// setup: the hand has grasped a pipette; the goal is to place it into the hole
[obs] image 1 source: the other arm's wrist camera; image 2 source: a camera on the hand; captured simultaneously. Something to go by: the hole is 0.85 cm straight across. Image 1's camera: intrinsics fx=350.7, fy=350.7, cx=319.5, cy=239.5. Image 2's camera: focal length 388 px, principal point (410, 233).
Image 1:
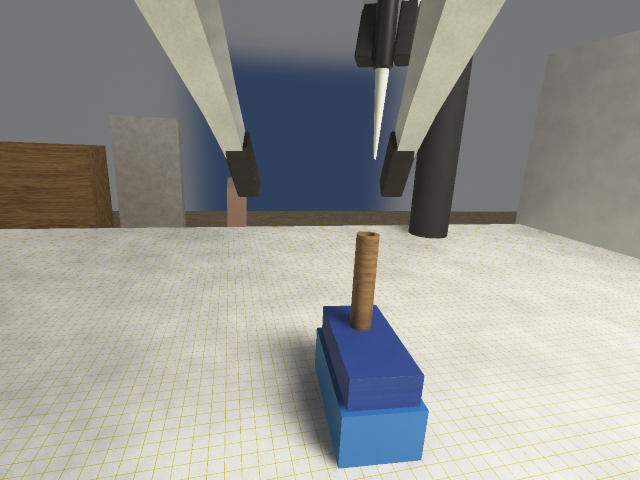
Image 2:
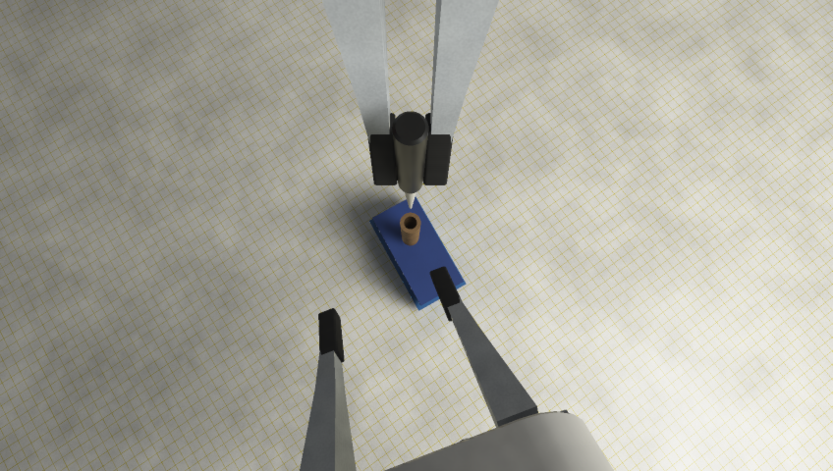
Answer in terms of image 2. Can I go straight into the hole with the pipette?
Yes. It's lined up and straight, so push it straight in.

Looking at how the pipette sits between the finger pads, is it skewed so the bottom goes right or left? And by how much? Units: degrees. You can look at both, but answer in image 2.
0°
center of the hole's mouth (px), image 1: (368, 234)
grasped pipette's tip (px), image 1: (374, 159)
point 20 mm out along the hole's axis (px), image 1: (371, 200)
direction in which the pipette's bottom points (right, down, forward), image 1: [-0.05, 0.96, 0.26]
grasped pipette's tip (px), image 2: (410, 207)
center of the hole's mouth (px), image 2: (410, 222)
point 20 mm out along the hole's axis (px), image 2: (410, 216)
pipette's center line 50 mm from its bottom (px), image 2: (410, 178)
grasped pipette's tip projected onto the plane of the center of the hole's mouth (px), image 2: (410, 222)
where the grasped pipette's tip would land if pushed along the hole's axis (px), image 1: (368, 234)
